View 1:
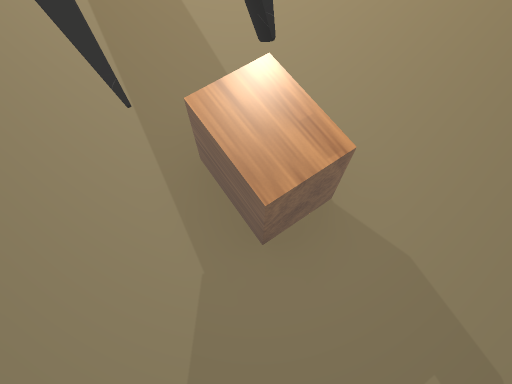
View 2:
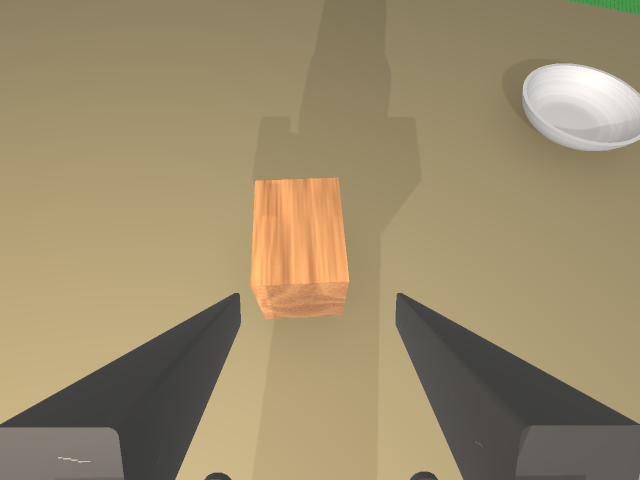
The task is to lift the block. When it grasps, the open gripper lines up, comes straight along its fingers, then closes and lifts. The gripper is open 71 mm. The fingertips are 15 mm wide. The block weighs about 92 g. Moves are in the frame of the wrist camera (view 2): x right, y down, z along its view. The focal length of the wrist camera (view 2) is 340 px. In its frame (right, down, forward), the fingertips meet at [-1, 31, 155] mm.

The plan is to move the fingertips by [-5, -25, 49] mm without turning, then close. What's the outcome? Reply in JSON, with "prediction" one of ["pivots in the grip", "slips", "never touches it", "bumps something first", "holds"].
{"prediction": "holds"}

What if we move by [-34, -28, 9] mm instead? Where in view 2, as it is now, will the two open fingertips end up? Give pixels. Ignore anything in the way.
[175, 246] and [322, 247]

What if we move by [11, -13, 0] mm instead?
[265, 279] and [420, 279]

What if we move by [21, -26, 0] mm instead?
[287, 250] and [442, 250]

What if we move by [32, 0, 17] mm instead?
[311, 301] and [451, 301]

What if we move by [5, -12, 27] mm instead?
[261, 275] and [394, 275]
